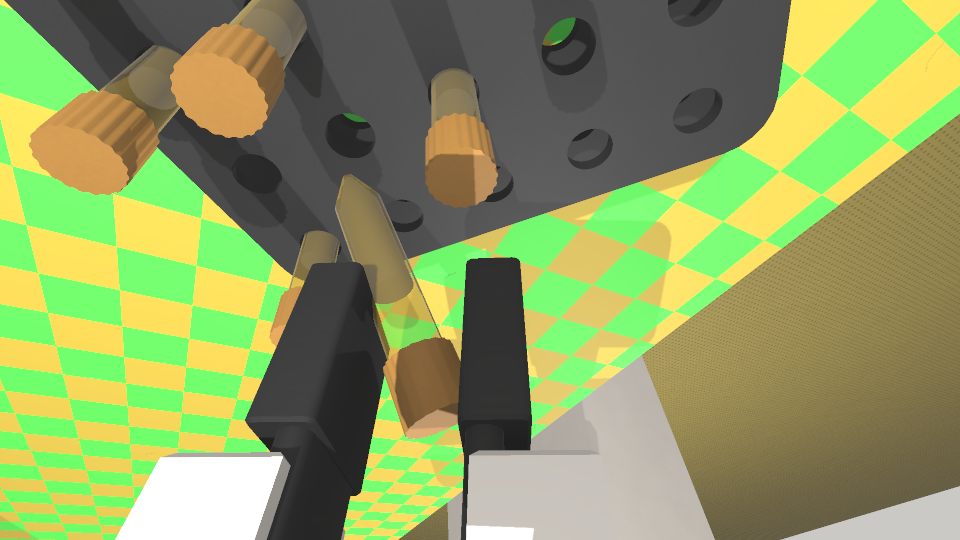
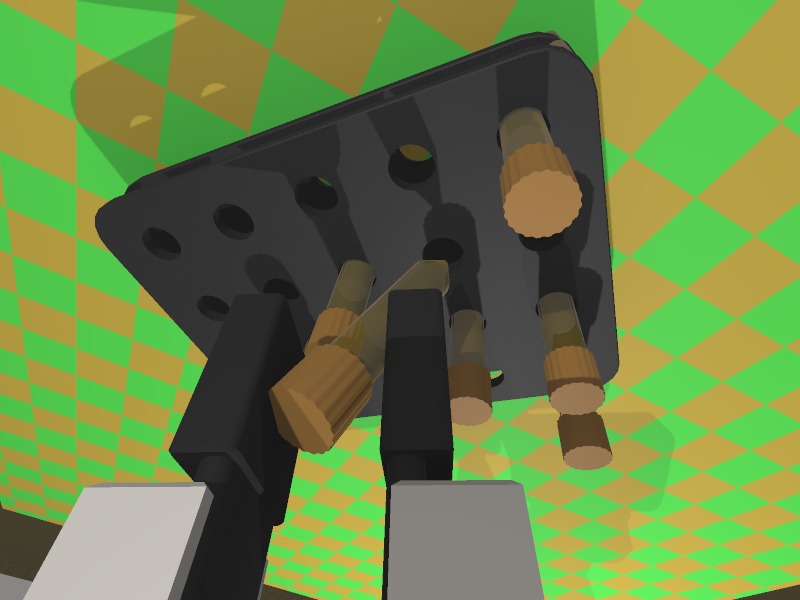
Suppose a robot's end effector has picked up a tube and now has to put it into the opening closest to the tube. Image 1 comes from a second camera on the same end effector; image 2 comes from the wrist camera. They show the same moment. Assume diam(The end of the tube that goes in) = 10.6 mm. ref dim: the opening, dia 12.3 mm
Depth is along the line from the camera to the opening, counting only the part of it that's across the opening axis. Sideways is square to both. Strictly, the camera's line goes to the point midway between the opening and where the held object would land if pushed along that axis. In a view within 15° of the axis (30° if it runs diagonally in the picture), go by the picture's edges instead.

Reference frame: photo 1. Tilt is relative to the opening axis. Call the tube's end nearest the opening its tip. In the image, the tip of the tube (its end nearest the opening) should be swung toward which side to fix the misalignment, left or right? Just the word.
right

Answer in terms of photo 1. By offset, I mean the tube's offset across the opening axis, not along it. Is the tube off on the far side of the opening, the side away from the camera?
Yes

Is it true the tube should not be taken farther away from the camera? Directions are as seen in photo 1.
Yes

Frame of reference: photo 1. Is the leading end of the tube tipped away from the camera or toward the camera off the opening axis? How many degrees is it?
toward, 1.2°
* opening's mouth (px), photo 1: (350,136)
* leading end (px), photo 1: (348,178)
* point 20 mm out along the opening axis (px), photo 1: (339,183)
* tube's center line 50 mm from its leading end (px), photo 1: (418,357)
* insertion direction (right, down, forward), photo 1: [-0.08, -0.72, 0.69]
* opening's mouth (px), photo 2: (443,255)
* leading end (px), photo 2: (443,264)
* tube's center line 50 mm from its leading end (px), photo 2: (340,375)
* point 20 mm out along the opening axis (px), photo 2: (439,300)
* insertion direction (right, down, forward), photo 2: [0.12, -0.65, 0.75]
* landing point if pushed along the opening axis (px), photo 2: (445,241)
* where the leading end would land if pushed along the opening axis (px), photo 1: (353,153)

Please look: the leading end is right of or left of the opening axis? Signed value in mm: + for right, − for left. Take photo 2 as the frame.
0

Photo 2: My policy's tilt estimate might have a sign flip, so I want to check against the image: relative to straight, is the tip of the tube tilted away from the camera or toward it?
The tip is tilted away from the camera.
